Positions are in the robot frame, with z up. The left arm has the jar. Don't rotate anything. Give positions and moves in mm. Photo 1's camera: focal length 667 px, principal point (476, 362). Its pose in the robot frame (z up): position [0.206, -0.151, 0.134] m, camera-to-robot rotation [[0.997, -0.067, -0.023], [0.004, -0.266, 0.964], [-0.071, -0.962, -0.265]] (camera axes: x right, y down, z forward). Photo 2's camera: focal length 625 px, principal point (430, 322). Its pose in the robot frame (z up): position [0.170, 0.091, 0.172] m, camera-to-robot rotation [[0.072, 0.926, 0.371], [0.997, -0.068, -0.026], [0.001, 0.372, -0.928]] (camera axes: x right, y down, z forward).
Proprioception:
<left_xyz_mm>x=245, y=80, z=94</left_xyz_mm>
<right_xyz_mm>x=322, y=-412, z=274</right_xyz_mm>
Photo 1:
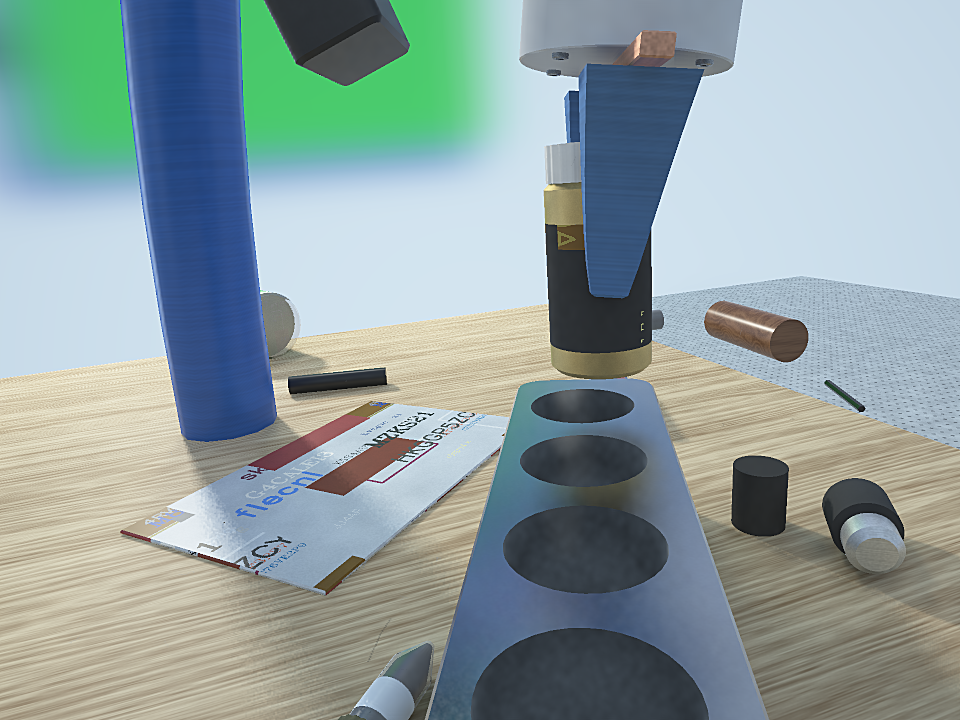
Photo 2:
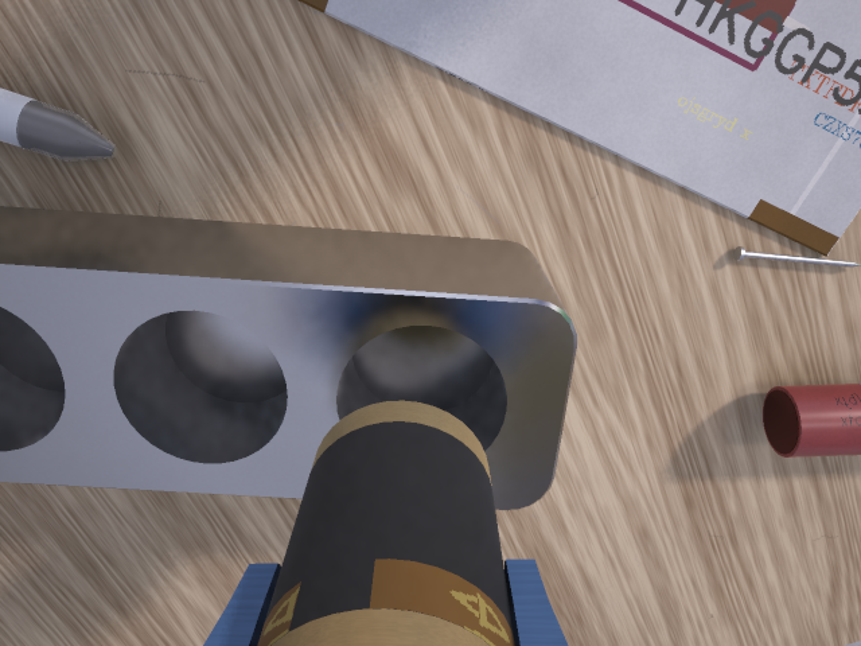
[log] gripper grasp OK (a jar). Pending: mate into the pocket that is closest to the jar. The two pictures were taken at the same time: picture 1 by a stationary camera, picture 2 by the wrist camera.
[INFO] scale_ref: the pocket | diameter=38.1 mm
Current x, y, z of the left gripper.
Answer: x=245, y=80, z=94
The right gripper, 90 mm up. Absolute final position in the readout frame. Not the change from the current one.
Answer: x=322, y=-412, z=364
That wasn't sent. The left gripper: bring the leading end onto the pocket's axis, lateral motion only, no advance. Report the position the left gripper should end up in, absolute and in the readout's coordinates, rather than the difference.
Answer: x=238, y=84, z=94
